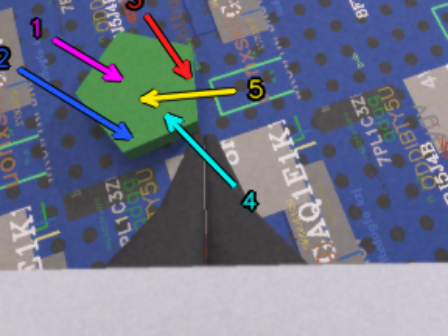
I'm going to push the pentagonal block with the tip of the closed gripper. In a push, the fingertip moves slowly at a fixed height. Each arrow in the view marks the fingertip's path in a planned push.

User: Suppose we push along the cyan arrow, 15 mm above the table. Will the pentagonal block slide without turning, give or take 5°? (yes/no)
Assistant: yes
